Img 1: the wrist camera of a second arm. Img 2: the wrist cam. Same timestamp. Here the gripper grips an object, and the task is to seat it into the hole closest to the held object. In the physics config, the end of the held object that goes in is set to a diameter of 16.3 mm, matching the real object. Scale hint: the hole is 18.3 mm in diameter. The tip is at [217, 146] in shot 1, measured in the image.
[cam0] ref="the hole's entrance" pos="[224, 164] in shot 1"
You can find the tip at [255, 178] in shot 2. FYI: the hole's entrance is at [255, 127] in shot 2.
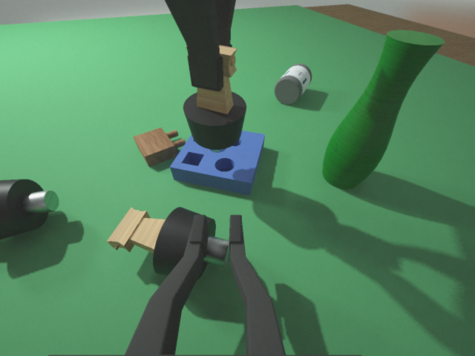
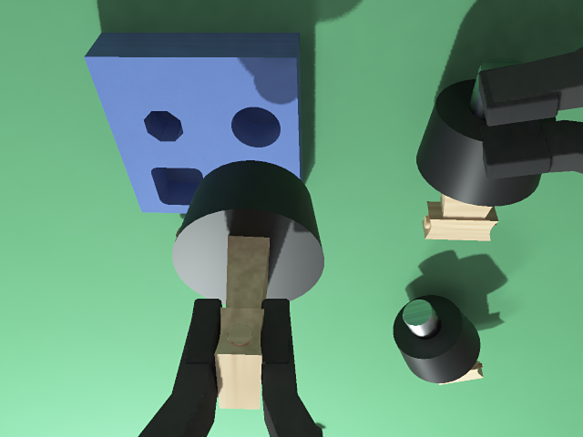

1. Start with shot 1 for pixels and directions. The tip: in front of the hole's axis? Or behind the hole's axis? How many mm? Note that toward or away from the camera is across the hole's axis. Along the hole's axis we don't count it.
0 mm
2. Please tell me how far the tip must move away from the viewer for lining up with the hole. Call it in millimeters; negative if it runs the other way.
0
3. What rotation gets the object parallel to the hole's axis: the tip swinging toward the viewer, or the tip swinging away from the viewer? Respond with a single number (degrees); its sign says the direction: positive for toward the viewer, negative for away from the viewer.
5
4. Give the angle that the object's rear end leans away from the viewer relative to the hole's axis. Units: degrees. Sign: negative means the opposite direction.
-5
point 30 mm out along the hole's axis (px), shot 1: [223, 138]
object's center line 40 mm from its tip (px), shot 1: [215, 103]
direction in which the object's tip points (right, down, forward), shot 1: [-0.04, 0.61, 0.79]
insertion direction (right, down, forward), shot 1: [-0.02, 0.67, 0.74]
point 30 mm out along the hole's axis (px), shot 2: [245, 183]
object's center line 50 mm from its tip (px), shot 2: [246, 297]
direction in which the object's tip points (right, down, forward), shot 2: [0.00, -0.70, 0.71]
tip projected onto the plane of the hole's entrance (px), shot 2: [262, 138]
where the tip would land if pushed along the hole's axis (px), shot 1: [219, 165]
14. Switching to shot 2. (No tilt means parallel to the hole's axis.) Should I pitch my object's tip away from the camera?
No.
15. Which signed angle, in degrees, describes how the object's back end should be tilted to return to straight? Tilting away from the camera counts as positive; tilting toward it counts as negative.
+3°
